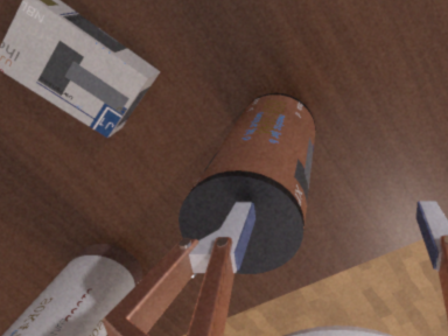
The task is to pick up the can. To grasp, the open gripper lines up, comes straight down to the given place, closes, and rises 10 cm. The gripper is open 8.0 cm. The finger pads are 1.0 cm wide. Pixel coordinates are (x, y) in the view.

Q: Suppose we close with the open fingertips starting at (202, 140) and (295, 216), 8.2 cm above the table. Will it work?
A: Yes.
